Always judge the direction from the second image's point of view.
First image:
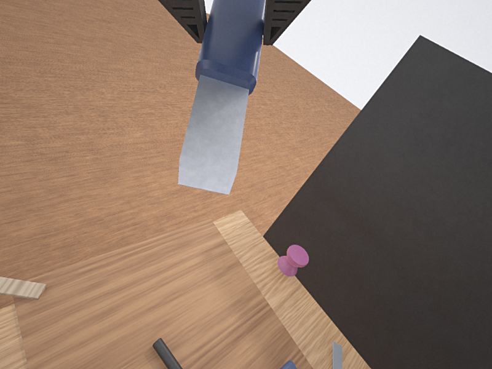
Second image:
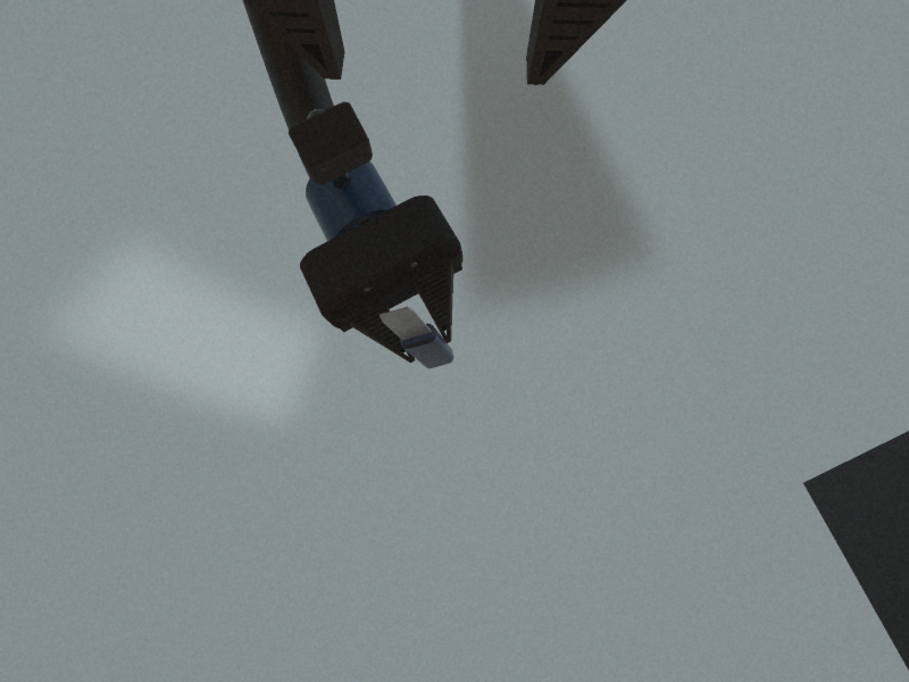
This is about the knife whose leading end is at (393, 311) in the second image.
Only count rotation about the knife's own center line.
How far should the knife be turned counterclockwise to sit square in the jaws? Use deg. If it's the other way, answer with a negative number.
16
